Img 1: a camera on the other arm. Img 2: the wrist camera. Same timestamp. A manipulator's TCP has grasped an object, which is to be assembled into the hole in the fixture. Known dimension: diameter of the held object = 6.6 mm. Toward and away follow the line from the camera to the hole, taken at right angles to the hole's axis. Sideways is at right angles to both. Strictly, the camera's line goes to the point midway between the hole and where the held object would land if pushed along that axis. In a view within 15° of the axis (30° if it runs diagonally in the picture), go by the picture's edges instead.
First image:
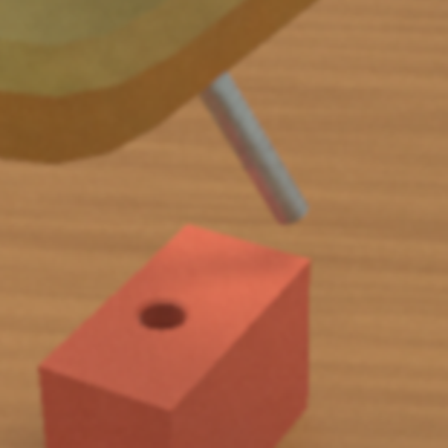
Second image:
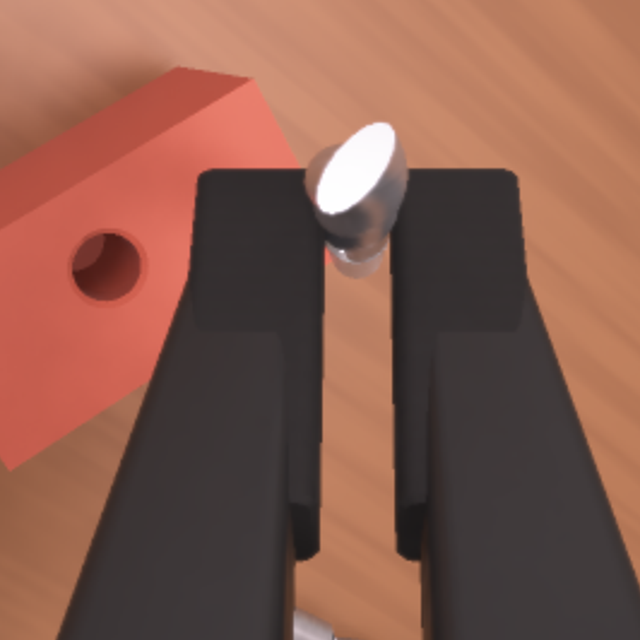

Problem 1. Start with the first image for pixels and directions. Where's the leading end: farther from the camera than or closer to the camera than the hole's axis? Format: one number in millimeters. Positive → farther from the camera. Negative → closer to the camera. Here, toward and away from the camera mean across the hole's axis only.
16.9
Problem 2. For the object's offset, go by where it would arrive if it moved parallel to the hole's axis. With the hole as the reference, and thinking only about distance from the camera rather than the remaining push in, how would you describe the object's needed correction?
Closer to the camera
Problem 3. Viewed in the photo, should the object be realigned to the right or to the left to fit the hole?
Left
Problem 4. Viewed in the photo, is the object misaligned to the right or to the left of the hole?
Right
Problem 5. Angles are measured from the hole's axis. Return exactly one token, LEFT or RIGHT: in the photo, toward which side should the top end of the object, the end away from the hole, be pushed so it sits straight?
RIGHT
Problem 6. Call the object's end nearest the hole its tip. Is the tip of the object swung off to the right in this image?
Yes.
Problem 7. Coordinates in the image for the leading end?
[294, 215]
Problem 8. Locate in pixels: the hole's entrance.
[162, 313]
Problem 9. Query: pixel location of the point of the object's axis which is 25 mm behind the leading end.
[229, 109]
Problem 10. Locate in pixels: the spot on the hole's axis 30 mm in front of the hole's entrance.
[156, 167]
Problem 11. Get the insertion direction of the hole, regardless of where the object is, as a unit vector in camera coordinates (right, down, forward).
[0.02, 0.84, 0.54]
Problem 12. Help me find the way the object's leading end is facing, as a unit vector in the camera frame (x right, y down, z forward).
[0.48, 0.74, 0.47]
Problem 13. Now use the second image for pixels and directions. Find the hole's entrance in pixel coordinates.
[108, 268]
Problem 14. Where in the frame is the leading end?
[356, 252]
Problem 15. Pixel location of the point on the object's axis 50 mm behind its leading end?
[356, 217]
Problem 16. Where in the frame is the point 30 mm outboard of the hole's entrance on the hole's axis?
[175, 322]
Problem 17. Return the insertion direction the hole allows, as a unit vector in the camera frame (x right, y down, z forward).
[-0.40, -0.18, 0.90]
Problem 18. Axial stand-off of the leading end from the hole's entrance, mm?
9.4 mm
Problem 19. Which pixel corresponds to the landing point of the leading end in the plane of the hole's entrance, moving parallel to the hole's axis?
[328, 240]
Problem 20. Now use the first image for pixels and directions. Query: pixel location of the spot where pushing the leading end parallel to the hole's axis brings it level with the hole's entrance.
[294, 258]
